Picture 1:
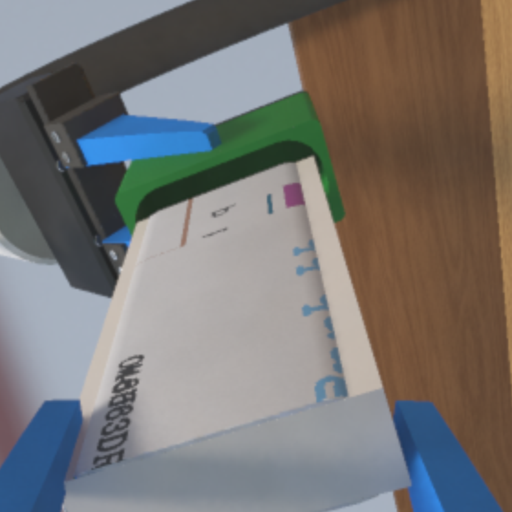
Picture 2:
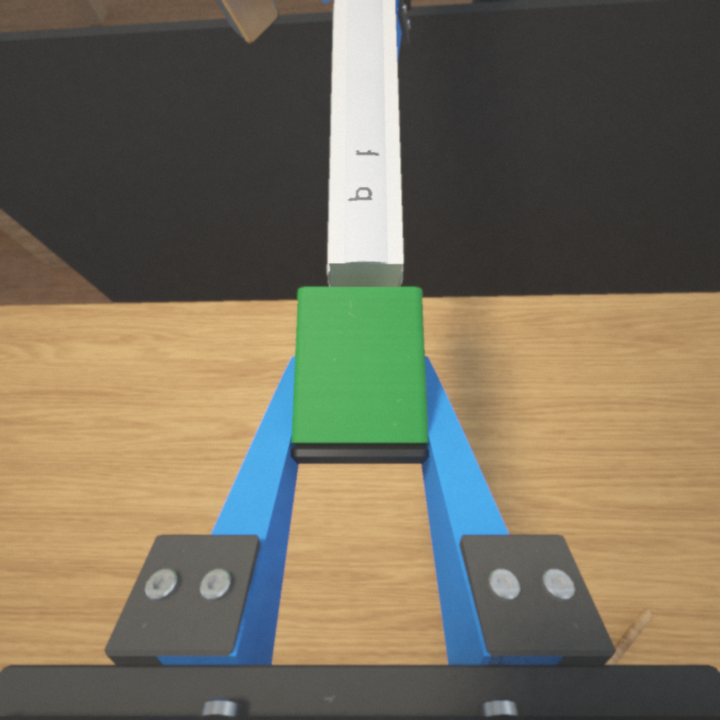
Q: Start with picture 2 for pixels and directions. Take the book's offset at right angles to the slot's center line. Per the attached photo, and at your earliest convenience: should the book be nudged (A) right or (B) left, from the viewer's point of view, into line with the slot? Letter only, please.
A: B
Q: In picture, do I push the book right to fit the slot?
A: No
